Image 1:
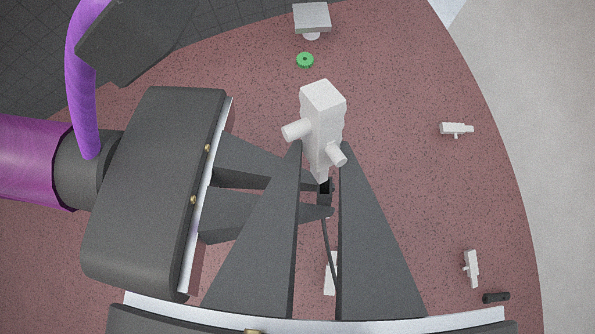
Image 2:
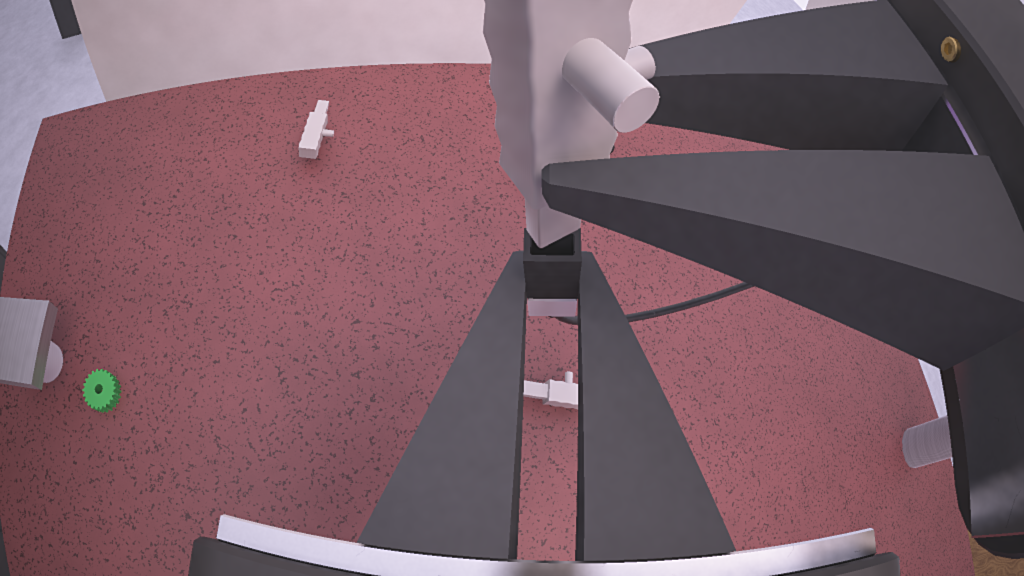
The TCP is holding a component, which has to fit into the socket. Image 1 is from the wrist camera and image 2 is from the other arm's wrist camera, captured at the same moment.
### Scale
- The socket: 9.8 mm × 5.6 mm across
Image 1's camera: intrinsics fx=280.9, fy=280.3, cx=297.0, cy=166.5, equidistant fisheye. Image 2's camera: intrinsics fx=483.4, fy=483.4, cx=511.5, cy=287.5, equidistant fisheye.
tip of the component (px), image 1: (318, 175)
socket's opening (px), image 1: (324, 186)
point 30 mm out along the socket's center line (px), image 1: (326, 155)
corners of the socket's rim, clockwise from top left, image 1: (319, 178), (329, 178), (329, 194), (319, 194)
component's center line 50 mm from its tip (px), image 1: (322, 109)
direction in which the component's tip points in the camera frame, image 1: [0.04, 0.52, 0.85]
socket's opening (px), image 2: (552, 244)
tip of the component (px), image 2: (553, 229)
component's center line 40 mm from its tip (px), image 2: (556, 65)
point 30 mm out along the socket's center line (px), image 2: (552, 154)
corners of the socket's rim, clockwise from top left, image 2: (530, 233), (574, 233), (574, 255), (530, 255)
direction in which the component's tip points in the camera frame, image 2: [0.06, 0.44, 0.90]
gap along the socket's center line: 11.8 mm
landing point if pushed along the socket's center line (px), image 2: (553, 258)
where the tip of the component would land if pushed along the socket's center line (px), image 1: (318, 186)
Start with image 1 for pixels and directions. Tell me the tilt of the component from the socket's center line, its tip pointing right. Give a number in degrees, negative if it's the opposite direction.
-0.7
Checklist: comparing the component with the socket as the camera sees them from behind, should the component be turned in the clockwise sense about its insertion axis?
Yes
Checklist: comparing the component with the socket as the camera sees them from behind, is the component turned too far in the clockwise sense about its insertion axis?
No
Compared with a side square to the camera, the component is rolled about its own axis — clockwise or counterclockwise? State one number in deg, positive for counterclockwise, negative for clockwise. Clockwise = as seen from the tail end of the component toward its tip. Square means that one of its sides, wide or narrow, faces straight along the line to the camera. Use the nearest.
32.9
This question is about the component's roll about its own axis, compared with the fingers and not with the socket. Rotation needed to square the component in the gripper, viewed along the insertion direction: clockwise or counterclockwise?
Clockwise
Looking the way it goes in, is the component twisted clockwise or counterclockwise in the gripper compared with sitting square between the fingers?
It's twisted counterclockwise in the gripper.
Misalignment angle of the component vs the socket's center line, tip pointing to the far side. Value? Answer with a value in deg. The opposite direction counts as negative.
0.7
